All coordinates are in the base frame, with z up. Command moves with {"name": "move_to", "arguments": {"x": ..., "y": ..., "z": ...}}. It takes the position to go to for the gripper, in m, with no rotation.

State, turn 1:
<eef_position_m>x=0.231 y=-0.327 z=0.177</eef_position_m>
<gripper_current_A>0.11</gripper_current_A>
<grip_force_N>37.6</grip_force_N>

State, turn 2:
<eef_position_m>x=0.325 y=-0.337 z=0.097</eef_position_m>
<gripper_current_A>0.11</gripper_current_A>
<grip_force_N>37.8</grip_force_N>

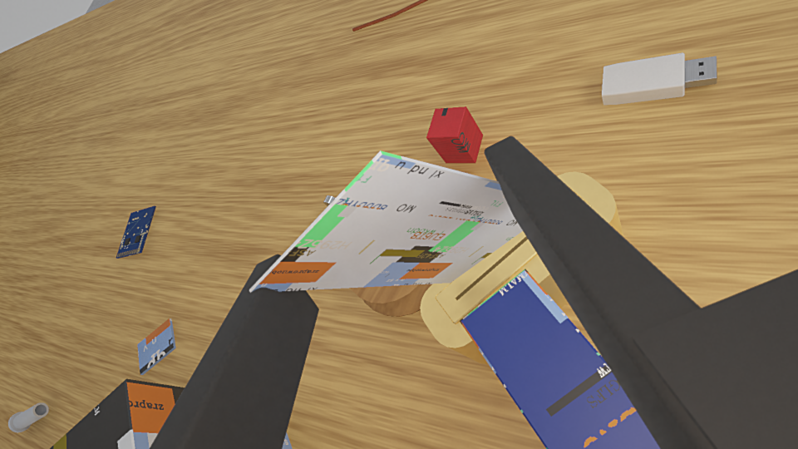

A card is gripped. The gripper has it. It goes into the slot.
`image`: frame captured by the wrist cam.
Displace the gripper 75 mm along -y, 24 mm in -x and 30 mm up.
{"name": "move_to", "arguments": {"x": 0.301, "y": -0.412, "z": 0.127}}
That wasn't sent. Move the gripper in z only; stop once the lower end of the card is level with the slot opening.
{"name": "move_to", "arguments": {"x": 0.325, "y": -0.337, "z": 0.084}}
